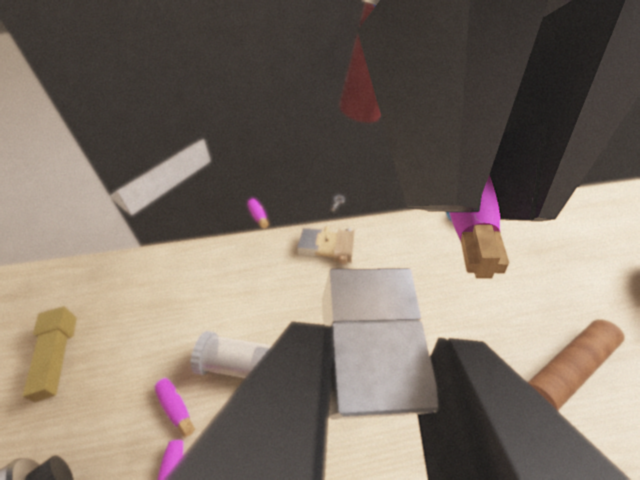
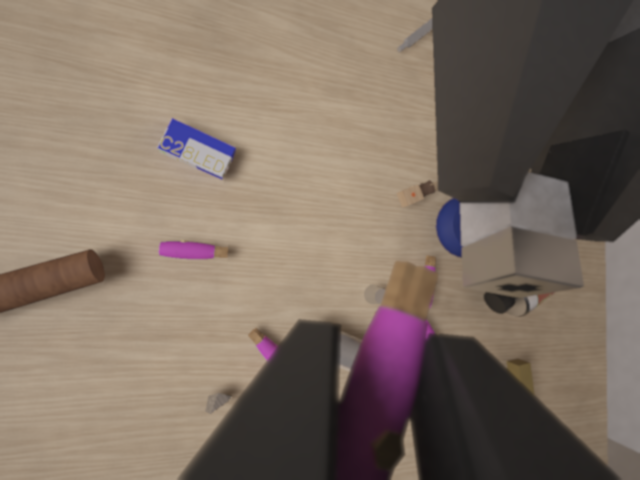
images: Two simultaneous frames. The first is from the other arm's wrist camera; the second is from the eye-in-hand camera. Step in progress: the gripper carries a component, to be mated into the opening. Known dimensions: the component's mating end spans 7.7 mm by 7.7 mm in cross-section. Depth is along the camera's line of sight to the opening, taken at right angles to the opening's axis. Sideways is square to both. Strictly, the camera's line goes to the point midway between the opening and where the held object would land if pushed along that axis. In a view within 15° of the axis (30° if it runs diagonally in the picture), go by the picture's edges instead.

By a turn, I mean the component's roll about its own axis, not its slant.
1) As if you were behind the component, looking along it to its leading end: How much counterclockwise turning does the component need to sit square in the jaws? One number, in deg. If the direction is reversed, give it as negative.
26.8
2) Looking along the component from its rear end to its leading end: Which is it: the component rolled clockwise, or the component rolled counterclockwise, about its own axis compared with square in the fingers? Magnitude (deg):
26.8° clockwise
